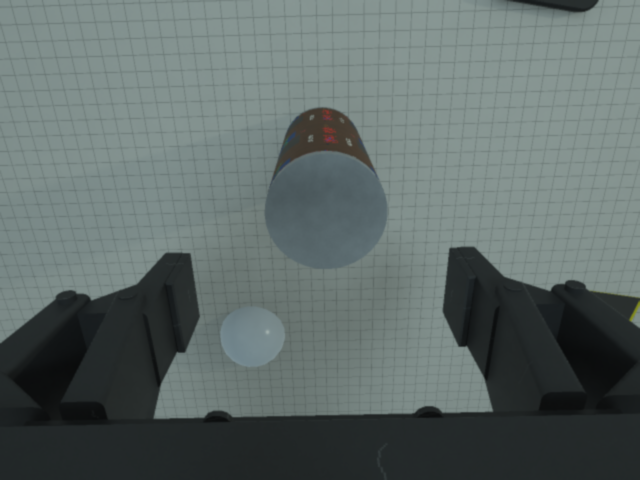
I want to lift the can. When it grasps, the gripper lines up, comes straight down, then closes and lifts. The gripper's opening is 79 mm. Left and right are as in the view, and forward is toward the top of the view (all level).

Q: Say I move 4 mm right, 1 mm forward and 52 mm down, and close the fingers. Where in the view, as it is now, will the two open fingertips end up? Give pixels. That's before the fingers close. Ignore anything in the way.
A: (235, 221) and (423, 217)

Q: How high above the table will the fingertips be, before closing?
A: 139 mm

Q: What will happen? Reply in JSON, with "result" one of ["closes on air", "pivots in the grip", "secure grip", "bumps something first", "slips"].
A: {"result": "closes on air"}
